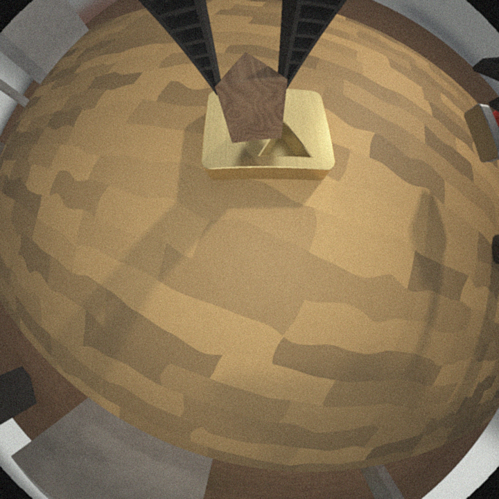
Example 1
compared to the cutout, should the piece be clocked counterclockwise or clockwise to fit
clockwise

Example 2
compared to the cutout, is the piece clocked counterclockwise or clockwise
counterclockwise

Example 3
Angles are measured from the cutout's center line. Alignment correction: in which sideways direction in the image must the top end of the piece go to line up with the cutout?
Right

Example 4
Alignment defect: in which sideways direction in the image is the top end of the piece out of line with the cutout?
Left

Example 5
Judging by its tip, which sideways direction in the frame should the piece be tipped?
Left

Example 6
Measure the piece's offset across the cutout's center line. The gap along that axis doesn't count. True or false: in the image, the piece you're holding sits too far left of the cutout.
True

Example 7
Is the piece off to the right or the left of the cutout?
It's off to the left.

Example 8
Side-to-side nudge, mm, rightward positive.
27.0 mm
